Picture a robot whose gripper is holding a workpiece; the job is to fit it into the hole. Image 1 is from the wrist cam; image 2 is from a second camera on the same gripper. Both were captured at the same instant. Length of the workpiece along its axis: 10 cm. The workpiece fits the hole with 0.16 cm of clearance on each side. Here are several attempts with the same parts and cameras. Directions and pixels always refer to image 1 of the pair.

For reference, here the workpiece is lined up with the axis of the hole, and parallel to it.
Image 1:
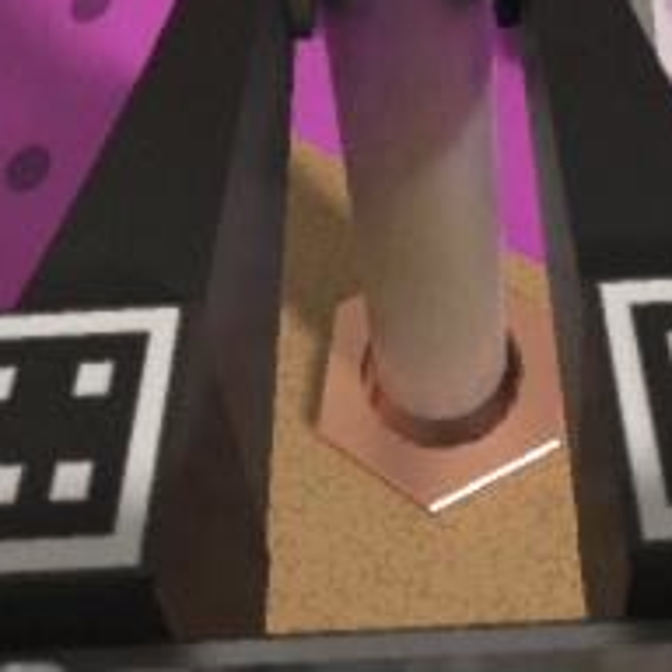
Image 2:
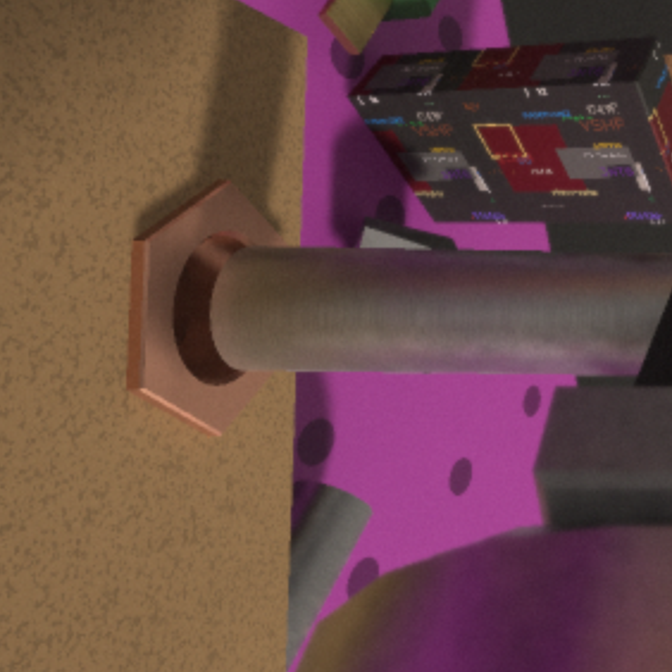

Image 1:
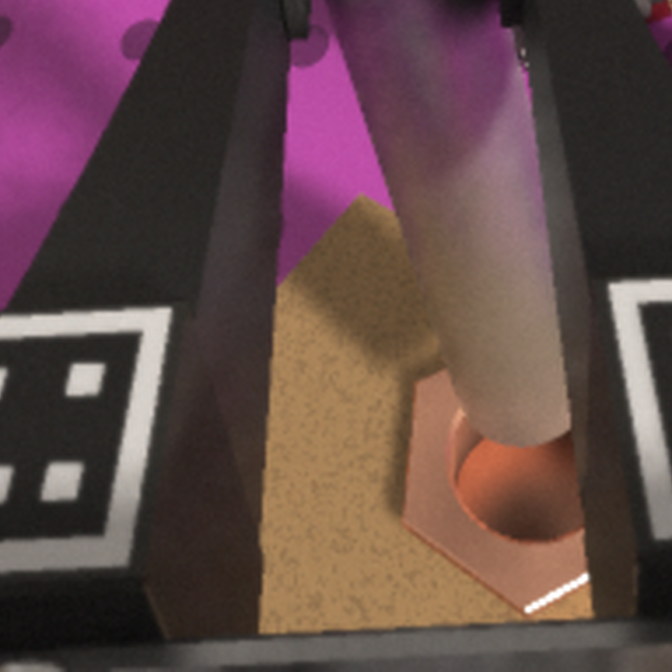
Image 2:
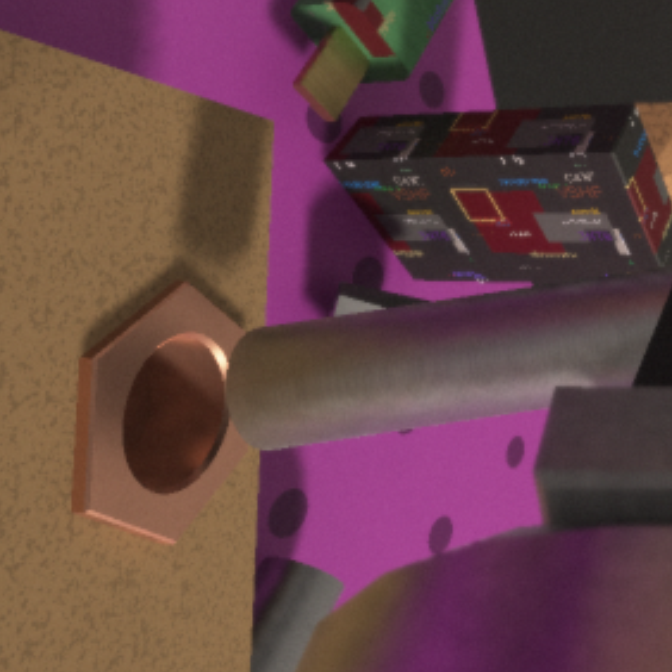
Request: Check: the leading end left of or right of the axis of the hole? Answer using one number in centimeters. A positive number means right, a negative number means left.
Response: -0.1
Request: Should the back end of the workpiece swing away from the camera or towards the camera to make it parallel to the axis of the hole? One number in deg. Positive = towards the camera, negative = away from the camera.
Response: 4
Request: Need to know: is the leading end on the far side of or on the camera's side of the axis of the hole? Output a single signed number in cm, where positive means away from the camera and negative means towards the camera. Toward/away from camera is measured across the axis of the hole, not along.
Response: 0.5
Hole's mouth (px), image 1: (529, 454)
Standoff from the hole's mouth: 1.0 cm

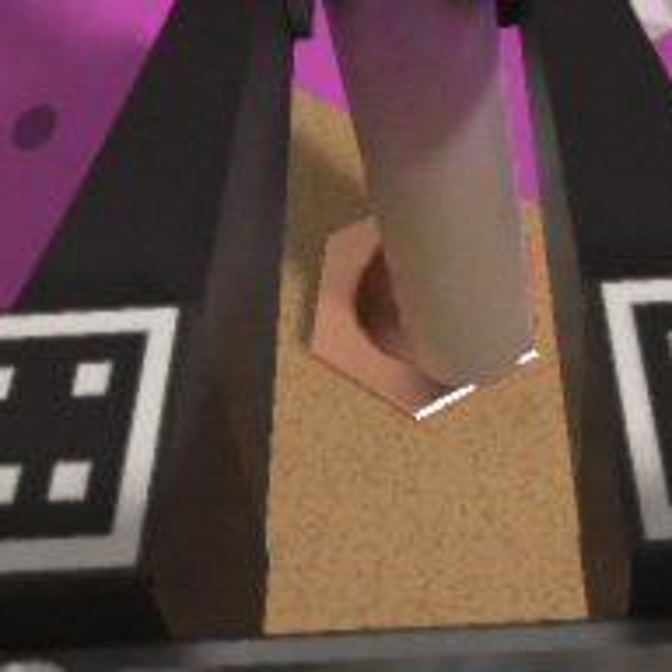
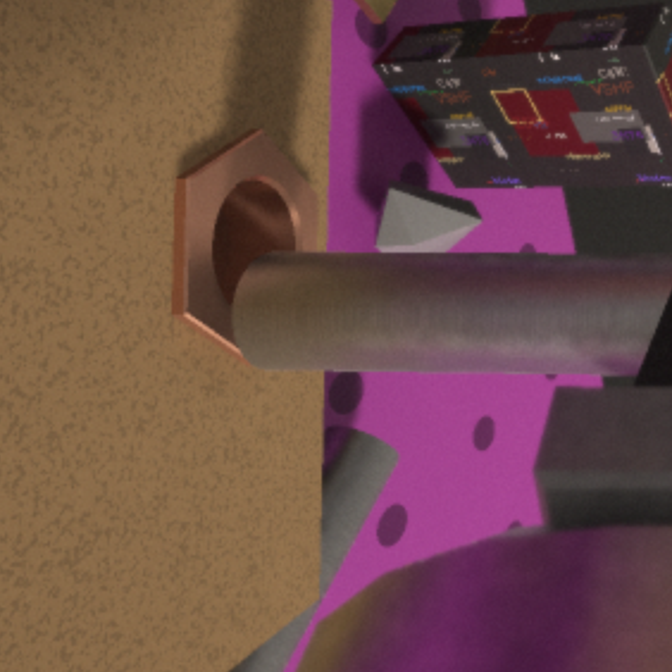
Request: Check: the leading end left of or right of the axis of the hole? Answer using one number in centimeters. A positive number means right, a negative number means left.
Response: 0.6
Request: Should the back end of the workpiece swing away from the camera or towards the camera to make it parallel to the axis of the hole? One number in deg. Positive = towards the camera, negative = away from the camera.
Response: -2
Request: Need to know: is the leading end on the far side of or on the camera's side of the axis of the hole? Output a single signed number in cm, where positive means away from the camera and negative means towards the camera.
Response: -0.9
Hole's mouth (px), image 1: (425, 290)
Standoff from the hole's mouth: 0.5 cm

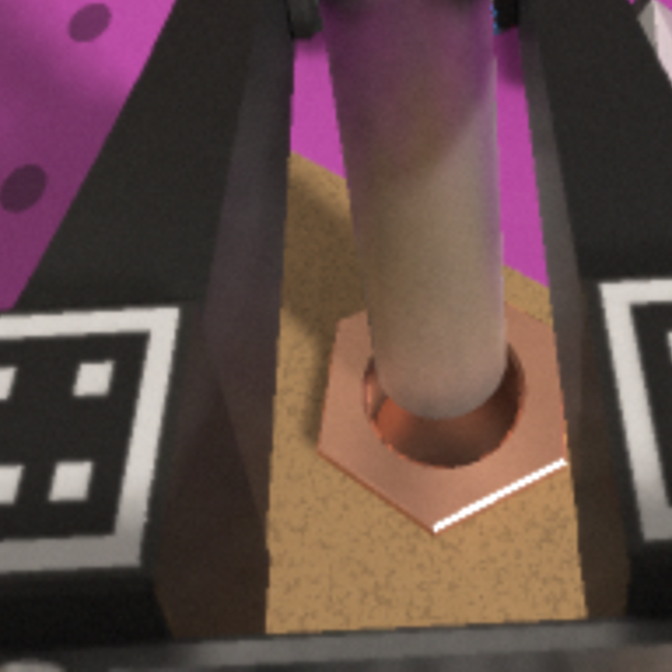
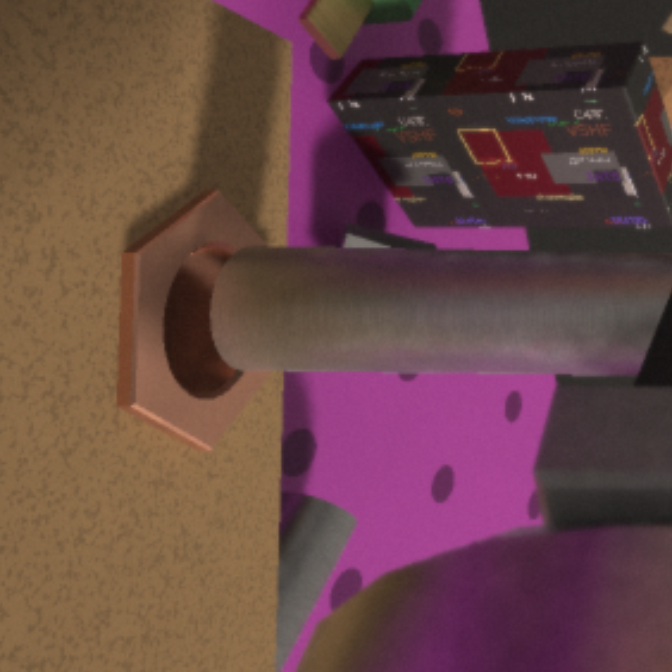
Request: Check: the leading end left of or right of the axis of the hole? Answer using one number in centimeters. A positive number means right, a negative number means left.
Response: 0.0
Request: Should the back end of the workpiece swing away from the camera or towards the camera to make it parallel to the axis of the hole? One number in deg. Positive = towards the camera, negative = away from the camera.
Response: -2
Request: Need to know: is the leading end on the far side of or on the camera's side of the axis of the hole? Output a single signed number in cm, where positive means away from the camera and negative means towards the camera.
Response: 0.3
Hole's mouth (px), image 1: (443, 386)
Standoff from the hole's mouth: 0.4 cm

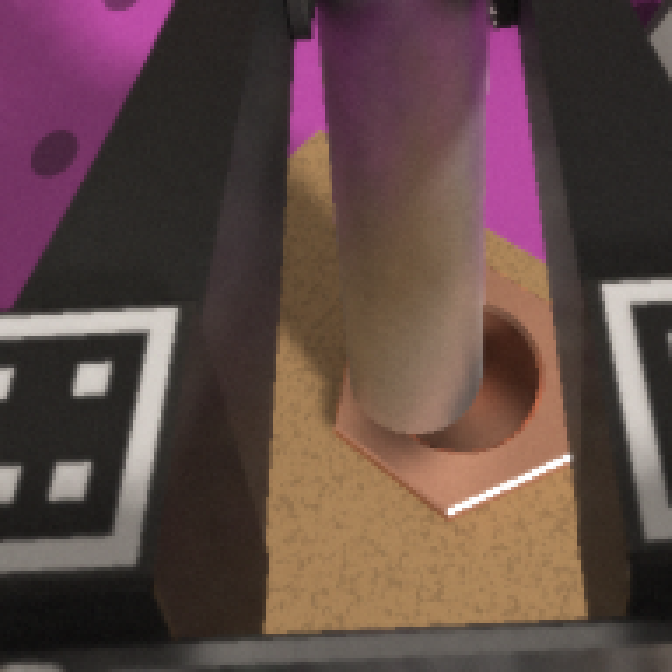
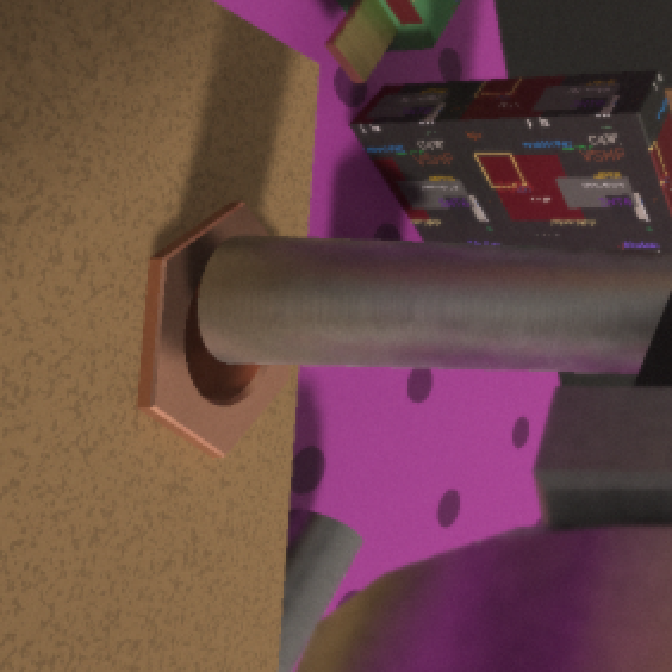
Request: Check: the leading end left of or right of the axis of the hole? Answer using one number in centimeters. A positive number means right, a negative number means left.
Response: -0.7
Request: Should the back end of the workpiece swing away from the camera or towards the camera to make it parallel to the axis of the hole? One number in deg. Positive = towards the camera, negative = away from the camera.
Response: 1
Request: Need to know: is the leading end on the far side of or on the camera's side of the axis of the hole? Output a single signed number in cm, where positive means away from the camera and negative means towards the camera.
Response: -0.1
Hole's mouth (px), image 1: (462, 371)
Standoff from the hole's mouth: 0.3 cm
